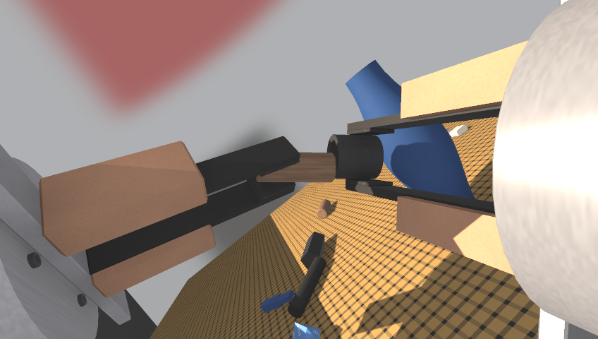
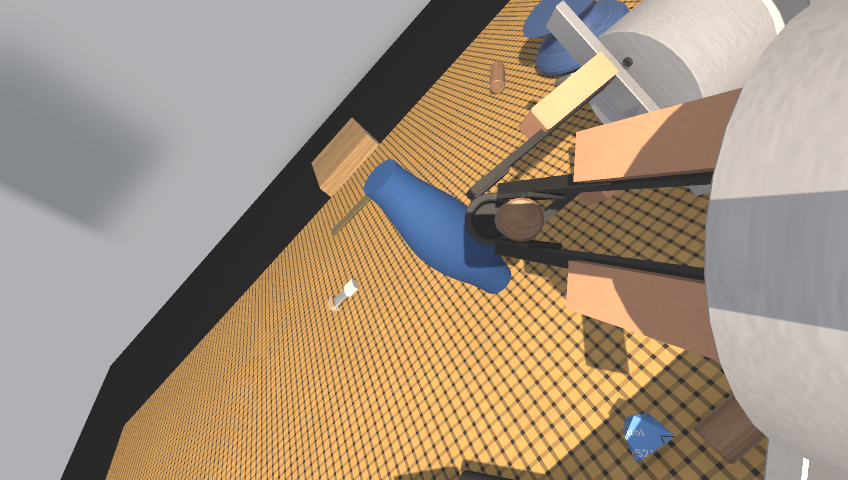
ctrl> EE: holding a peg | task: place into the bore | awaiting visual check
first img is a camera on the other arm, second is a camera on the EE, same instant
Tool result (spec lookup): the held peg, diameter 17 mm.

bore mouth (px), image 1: (332, 156)
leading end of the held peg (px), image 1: (332, 167)
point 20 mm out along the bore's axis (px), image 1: (299, 155)
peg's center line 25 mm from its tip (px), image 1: (289, 167)
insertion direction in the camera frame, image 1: [0.99, 0.01, 0.15]
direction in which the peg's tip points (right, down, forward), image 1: [0.99, 0.01, 0.15]
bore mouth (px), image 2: (491, 219)
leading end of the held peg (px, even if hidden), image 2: (512, 219)
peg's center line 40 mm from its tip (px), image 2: (520, 219)
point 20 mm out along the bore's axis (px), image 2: (492, 219)
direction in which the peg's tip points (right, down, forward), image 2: [0.14, -0.06, 0.99]
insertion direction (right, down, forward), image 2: [0.14, -0.06, 0.99]
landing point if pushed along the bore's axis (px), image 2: (511, 219)
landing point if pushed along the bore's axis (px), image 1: (335, 167)
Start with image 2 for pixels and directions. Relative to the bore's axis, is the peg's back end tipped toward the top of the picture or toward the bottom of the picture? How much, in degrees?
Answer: 0°
